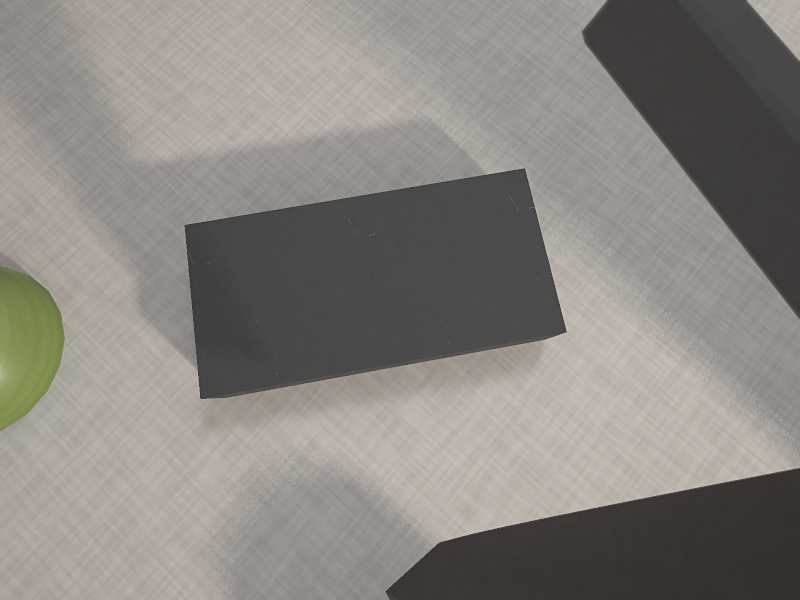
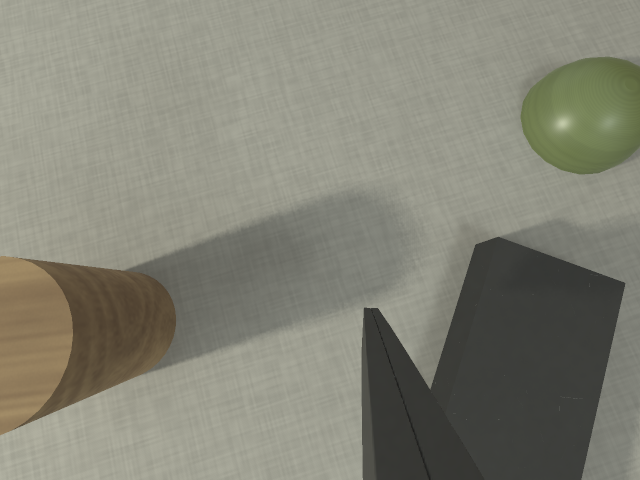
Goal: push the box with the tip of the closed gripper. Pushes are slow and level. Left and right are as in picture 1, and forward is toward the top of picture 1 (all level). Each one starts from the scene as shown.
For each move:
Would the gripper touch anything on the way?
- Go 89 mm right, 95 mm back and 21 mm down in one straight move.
Yes.
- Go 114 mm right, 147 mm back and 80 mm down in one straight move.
Yes.
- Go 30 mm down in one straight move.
No.
